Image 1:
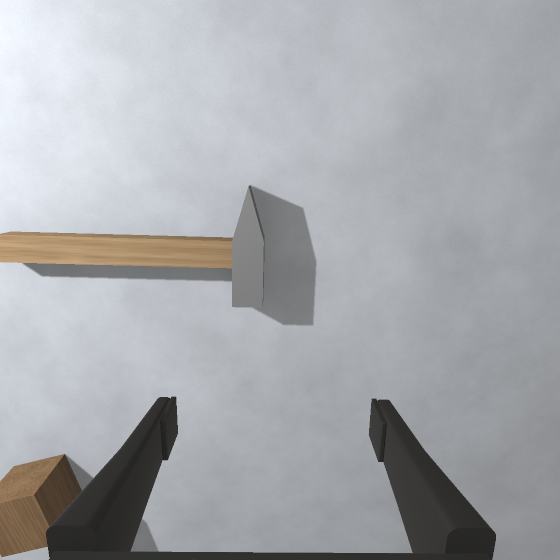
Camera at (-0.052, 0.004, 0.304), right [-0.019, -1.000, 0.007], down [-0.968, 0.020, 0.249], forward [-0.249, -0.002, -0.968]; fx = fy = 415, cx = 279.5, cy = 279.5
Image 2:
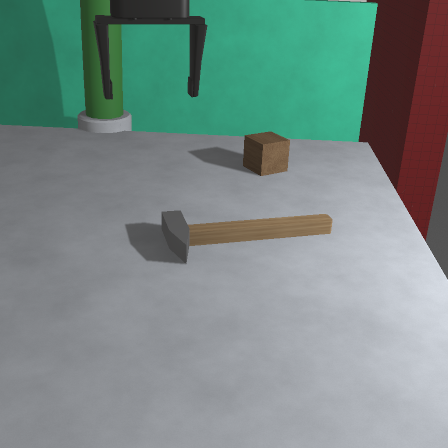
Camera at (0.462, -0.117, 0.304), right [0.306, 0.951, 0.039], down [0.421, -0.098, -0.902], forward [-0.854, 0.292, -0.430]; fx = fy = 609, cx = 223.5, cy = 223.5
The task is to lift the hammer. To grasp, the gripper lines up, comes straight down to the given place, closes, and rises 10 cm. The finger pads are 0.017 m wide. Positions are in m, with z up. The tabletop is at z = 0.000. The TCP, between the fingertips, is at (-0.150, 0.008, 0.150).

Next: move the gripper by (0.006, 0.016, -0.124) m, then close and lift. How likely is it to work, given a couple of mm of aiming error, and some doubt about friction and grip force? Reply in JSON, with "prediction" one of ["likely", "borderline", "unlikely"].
{"prediction": "unlikely"}
